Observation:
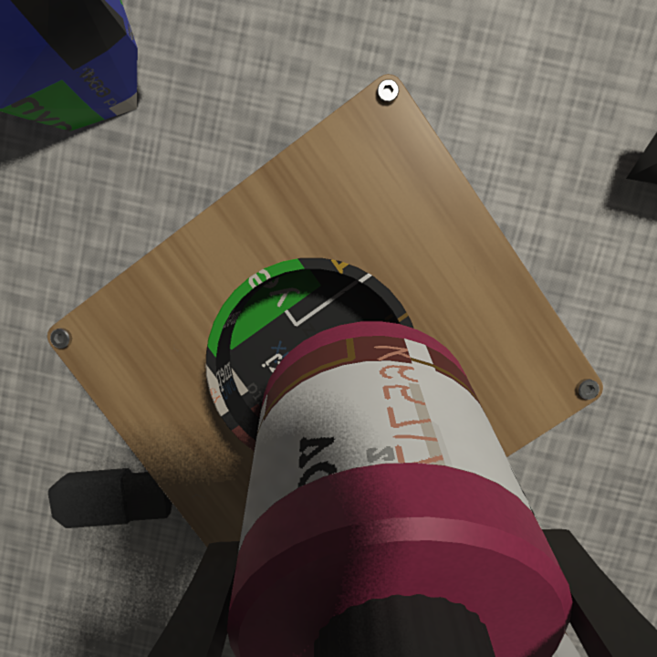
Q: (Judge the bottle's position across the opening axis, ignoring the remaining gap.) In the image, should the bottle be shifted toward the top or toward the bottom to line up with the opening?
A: Toward the top
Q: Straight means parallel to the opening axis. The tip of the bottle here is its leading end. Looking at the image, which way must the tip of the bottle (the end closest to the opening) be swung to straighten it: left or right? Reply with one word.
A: right
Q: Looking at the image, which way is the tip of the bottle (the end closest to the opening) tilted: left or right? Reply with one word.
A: left
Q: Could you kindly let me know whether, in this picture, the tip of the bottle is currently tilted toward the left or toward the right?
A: The tip is tilted toward the left.
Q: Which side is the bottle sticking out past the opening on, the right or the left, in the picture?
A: right
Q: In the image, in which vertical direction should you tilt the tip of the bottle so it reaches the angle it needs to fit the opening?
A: Down
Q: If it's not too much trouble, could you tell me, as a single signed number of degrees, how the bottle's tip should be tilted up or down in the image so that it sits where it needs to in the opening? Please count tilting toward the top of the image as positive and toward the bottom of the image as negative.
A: -22°
